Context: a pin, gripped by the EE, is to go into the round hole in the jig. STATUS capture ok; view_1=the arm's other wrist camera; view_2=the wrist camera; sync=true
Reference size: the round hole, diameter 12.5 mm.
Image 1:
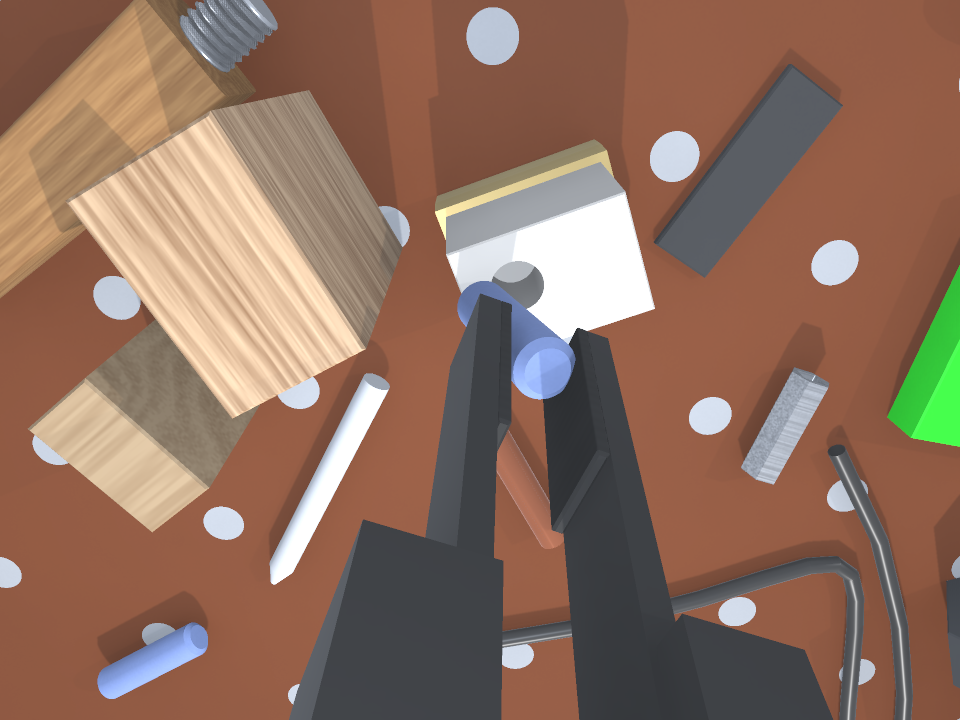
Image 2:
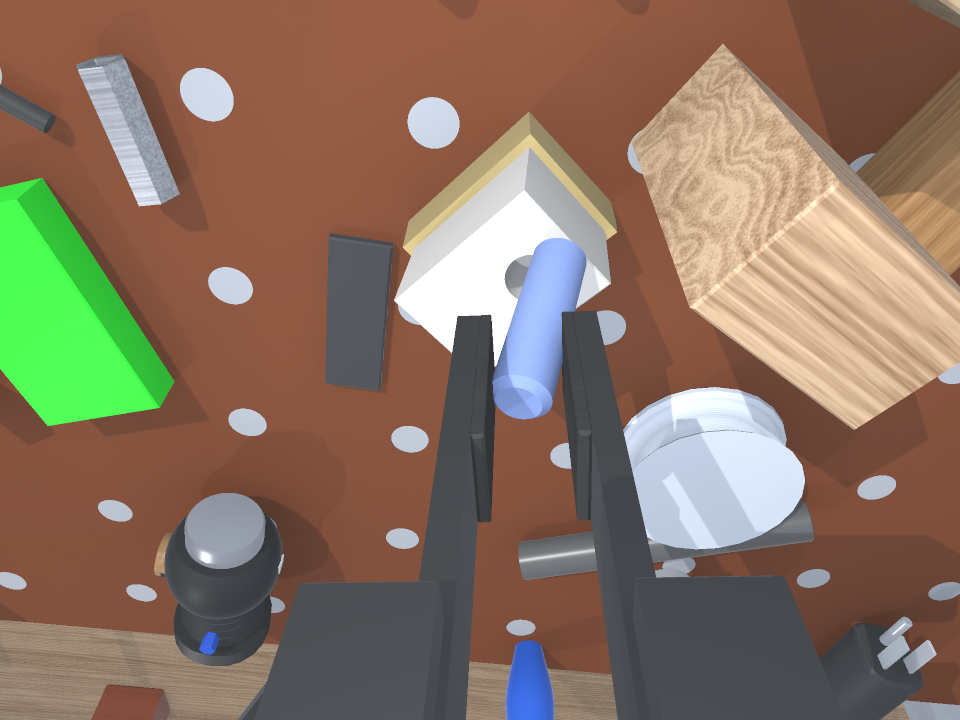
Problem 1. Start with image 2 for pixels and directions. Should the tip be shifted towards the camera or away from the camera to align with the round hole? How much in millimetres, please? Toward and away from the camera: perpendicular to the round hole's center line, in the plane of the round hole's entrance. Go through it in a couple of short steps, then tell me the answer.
Image 2: tip at [560, 255], round hole at [531, 279]
Image 1: tip at [480, 304], round hole at [517, 286]
Let g be the gap along the axis, d the offset away from image 2's camera, and s the offset to the right in image 2
s ≈ 6.4 mm
In image 2 it looks -5.7 mm out along the axis: 0.47 g + 0.88 d - 0.04 s = -5.7
In image 1 it looks 2.1 mm out along the axis: 0.39 g - 0.74 d - 0.55 s = 2.1
Solving: g = 1.3 mm, d = -6.9 mm
Final answer: 6.9 mm away
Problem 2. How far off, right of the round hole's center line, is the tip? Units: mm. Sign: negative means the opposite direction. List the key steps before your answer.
Tip at [560, 255], round hole at [531, 279]
Gap along the axis ≈ 1.3 mm
Pushed straight in, it lands at [560, 252]
Its miss has a component of 28.3 px right
Scale that way ≈ 4.4 px/mm
Offset = 28.3 / 4.4 = 6.4 mm
Final answer: 6.4
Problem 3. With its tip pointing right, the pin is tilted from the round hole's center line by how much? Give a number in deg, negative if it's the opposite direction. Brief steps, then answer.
Tip at [560, 255]
30 mm back along its center line: [534, 349]
If it were straight, that would be at [560, 326]
The difference has a component of 25.5 px left
At about 5.22 px/mm, that's 25.5 / 5.22 = 4.9 mm
Its tail end leans asin(4.9 / 30) = 9° that way, so its tip points right
Final answer: 9
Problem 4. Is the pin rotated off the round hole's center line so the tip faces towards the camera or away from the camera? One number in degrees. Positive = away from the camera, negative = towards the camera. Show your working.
Tip at [560, 255]
30 mm back along its center line: [534, 349]
If it were straight, that would be at [560, 326]
The difference has a component of 26.9 px away from the camera
At about 4.37 px/mm, that's 26.9 / 4.37 = 6.2 mm
Its tail end leans asin(6.2 / 30) = 12° that way, so its tip points towards the camera
Final answer: -12
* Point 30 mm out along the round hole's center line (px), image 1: [530, 344]
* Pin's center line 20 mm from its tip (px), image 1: [506, 330]
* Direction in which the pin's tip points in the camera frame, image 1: [-0.27, -0.34, 0.90]
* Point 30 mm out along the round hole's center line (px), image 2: [526, 351]
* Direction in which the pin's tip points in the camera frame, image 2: [0.25, -0.71, 0.66]
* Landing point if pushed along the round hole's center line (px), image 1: [480, 301]
